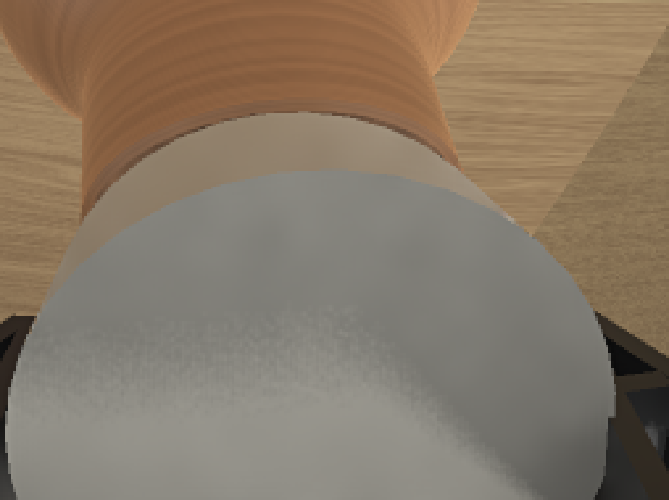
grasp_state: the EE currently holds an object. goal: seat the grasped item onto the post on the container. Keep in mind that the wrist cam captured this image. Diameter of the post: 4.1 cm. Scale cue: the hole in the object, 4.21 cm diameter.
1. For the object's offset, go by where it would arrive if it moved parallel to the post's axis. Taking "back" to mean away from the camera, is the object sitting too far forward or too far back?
too far forward

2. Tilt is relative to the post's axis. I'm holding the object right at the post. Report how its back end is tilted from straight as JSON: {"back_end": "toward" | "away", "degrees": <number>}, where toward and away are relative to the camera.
{"back_end": "toward", "degrees": 39}

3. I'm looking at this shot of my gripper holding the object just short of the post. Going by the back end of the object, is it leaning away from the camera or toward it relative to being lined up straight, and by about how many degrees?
Toward the camera, 39°
